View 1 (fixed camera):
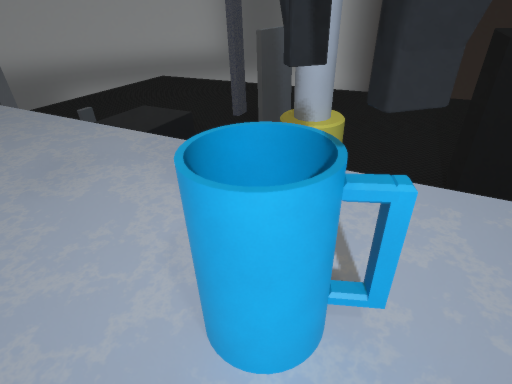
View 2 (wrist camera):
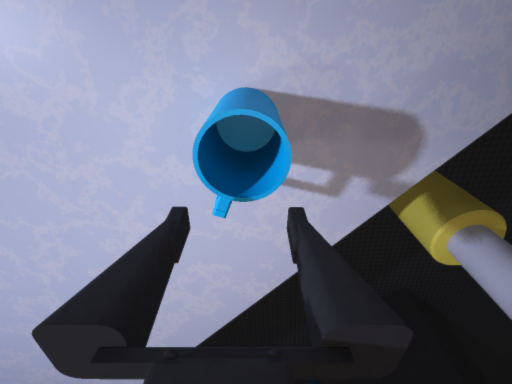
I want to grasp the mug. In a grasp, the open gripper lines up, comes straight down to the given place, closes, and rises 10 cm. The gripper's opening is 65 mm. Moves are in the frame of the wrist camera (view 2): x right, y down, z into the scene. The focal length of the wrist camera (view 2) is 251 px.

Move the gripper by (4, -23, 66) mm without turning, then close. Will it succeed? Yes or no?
Yes

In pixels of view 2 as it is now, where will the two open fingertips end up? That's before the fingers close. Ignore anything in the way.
(212, 185) and (282, 185)
